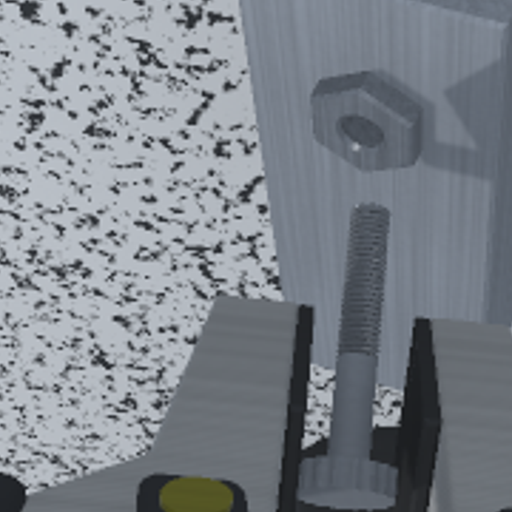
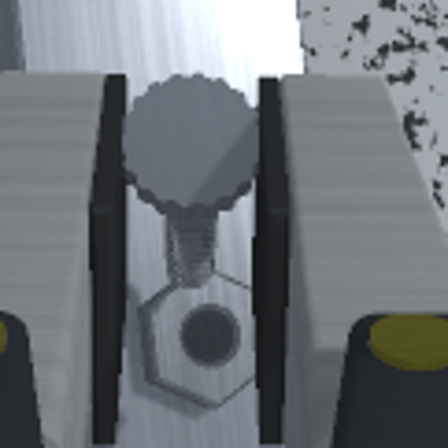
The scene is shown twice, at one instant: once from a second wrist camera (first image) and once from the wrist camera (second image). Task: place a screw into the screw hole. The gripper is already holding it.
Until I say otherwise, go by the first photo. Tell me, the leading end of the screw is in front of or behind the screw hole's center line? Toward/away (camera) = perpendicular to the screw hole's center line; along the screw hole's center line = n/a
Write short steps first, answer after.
The first photo: tip at (370, 211), screw hole at (361, 135)
The second photo: tip at (190, 267), screw hole at (210, 335)
Let g be the gap along the axis, d the offset away from the first photo's camera, and s the offset to the right in the first photo
s ≈ 4.0 mm
In the first photo it looks 6.1 mm out along the axis: 0.8 g + 0.6 d - 0.01 s = 6.1
In the second photo it looks -5.7 mm across the axis (down is positive): -0.94 d - 0.35 s = -5.7
Solving: g = 4.2 mm, d = 4.6 mm
Answer: Behind

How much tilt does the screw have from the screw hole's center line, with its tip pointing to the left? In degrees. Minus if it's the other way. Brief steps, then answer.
Tip at (370, 211)
20 mm back along its center line: (352, 409)
If it were straight, that would be at (292, 377)
The difference has a component of 69.9 px to the right
At about 11.01 px/mm, that's 69.9 / 11.01 = 6.3 mm
Its back end leans asin(6.3 / 20) = 18° that way, so its tip points to the left
Answer: 18

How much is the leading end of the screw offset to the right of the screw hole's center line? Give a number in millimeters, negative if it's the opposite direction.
4.0

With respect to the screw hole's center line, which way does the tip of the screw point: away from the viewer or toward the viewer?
Toward

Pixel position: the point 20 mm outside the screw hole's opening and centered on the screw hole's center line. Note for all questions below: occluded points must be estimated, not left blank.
(280, 297)

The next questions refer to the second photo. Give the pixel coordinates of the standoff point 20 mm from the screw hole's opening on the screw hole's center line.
(294, 320)

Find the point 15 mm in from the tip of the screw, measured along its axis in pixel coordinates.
(191, 205)

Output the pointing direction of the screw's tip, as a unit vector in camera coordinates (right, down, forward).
[-0.05, 0.40, 0.92]

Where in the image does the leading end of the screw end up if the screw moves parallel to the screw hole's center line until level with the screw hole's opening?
(174, 271)

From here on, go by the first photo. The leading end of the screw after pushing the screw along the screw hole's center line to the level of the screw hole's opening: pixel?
(386, 178)

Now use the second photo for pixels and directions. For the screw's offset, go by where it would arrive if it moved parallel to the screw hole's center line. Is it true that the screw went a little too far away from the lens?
No
